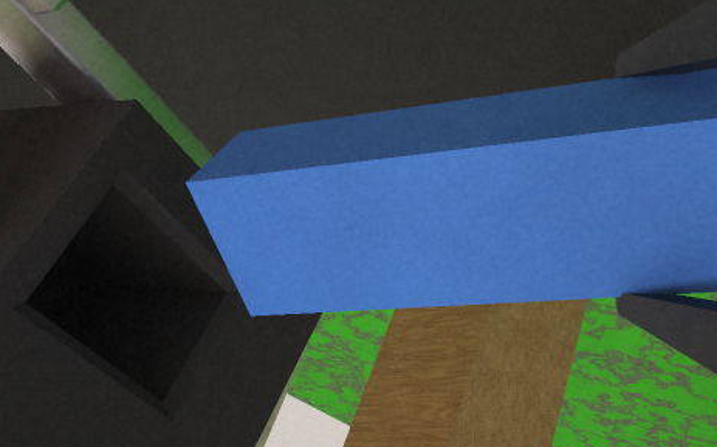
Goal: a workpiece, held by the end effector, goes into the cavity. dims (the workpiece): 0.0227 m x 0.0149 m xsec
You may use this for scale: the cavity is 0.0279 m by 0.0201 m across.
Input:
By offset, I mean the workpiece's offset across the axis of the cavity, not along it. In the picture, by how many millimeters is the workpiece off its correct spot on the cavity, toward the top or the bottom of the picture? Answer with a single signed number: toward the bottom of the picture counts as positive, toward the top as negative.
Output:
-11.8 mm
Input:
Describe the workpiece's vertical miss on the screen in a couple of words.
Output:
Too far up
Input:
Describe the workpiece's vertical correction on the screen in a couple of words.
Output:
Move it down
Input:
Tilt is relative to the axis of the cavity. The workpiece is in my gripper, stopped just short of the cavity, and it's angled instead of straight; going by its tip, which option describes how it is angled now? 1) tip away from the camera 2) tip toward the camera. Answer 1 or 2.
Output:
2
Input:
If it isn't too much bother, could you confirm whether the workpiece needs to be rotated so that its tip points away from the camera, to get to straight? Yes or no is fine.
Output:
Yes
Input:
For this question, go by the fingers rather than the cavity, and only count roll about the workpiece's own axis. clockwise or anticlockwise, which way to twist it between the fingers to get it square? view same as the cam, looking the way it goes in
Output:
clockwise
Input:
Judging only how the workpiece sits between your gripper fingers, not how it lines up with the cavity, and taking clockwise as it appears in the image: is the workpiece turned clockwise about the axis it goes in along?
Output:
No
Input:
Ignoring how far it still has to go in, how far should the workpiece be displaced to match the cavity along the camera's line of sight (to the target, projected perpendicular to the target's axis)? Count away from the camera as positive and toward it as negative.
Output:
-5.2 mm
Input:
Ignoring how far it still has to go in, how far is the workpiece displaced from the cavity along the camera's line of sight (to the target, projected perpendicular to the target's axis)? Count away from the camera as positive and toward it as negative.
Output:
+5.2 mm
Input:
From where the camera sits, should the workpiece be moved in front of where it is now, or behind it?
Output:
in front
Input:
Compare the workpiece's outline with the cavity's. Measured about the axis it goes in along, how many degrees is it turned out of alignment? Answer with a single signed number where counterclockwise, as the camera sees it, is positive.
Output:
-19 degrees
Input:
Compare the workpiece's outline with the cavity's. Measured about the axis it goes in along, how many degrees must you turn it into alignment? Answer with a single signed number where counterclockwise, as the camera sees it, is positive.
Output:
+19 degrees
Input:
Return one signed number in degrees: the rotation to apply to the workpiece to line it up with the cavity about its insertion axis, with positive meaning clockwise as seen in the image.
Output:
-19
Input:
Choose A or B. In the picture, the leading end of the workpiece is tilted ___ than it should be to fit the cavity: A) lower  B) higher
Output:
A
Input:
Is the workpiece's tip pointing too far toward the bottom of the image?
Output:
Yes
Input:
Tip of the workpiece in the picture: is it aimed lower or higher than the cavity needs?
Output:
lower
